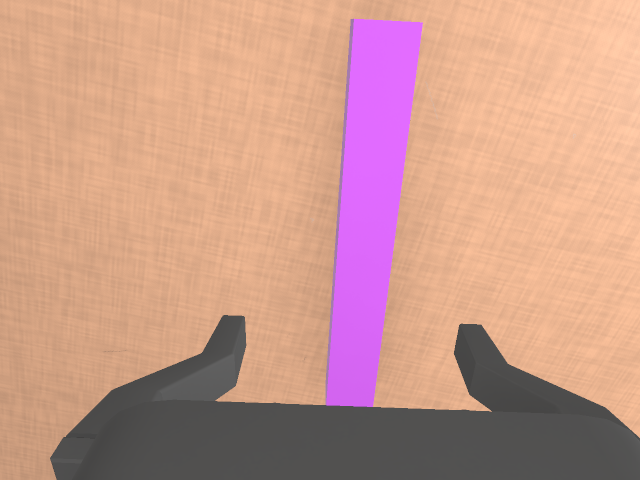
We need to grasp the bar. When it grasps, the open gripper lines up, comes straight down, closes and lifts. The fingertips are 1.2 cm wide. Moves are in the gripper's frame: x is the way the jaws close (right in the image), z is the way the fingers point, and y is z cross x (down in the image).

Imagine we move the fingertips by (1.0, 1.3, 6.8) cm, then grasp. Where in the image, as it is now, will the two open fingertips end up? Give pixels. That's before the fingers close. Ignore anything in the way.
(292, 265) and (435, 270)

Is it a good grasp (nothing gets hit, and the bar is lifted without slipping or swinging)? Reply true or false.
false

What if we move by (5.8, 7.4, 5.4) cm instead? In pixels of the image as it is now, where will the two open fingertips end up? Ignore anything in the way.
(391, 394) and (525, 399)

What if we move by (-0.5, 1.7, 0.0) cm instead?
(233, 375) and (433, 382)
